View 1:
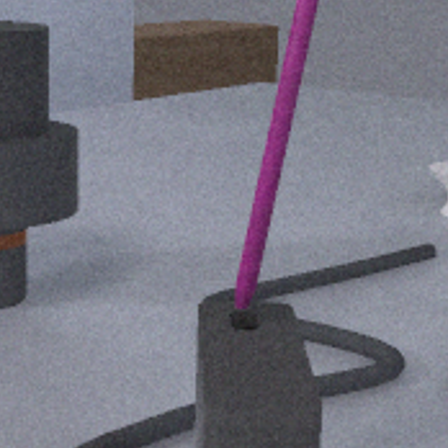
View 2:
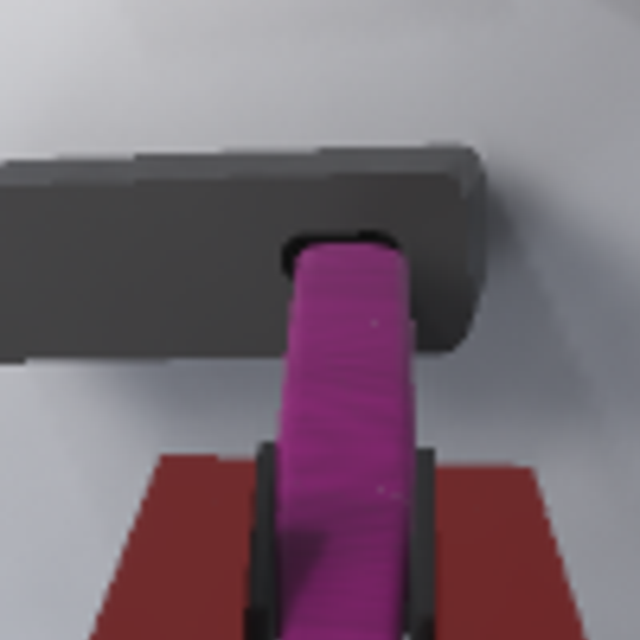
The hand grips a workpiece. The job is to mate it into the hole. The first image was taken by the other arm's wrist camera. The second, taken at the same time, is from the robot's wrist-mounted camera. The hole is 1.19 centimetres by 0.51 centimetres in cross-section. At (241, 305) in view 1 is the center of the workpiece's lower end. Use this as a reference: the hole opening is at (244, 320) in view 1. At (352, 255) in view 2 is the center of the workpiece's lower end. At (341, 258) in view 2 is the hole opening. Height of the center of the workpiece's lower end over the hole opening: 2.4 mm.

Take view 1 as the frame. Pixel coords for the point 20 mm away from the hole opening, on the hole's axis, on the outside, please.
(248, 211)
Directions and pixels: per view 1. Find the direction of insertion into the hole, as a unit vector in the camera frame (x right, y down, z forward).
[-0.03, 0.98, 0.20]
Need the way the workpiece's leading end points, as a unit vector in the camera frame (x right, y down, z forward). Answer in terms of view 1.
[-0.21, 0.97, 0.11]
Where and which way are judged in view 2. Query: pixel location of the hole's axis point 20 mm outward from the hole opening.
(317, 284)
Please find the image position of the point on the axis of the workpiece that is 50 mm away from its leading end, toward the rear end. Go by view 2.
(346, 449)
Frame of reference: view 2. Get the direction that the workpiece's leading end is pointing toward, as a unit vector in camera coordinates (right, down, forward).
[0.00, -0.35, 0.94]
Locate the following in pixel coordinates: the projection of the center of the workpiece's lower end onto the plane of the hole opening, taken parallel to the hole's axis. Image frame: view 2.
(355, 252)
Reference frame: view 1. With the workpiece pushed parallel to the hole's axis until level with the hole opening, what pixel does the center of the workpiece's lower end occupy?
(240, 318)
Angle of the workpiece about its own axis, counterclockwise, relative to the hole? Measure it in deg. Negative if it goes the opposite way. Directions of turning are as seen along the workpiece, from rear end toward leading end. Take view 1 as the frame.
-4
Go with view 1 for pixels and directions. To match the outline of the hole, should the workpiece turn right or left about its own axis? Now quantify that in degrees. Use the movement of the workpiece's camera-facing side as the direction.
Right, 4°
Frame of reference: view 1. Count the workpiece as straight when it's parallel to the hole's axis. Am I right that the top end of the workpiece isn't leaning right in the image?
No
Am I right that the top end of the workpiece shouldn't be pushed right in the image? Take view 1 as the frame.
Yes
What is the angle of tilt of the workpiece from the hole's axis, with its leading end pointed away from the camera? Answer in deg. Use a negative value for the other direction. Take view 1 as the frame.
-5
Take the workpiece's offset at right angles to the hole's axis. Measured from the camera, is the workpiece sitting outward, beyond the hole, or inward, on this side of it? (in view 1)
Outward
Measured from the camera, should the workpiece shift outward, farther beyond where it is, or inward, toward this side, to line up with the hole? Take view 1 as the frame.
Inward
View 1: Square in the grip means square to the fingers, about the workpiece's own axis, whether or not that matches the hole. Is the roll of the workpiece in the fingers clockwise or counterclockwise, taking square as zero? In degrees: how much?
0°
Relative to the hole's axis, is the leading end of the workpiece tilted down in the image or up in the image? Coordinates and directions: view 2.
Up
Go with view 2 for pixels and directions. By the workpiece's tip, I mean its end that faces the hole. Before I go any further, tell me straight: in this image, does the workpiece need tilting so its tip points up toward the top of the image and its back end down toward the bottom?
No
